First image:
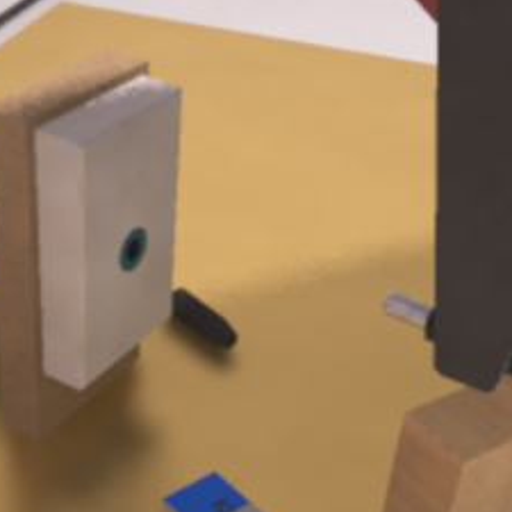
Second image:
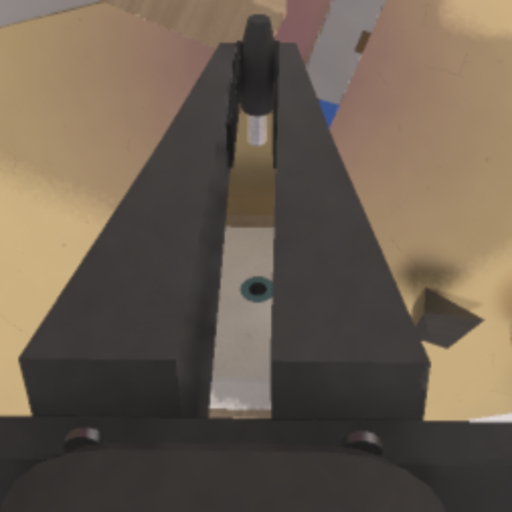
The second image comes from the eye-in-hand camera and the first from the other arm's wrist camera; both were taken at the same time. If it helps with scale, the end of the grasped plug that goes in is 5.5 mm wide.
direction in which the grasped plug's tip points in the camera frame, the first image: [-0.84, -0.38, 0.39]
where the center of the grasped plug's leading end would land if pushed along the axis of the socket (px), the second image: (259, 318)
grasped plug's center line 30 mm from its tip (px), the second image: (258, 45)
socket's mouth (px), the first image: (133, 249)
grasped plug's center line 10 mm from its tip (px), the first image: (428, 318)
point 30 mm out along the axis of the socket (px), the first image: (235, 289)
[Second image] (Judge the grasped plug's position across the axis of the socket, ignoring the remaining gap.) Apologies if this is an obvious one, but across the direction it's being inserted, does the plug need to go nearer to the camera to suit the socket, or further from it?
further
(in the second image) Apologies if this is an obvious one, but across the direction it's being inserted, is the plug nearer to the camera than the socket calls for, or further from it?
nearer
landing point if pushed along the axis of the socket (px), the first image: (132, 206)
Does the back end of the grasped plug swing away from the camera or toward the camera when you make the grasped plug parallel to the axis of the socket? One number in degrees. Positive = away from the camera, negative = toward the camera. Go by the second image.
-1.4
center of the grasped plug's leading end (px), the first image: (386, 301)
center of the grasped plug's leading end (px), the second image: (256, 142)
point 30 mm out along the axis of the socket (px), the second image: (256, 219)
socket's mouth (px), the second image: (257, 289)
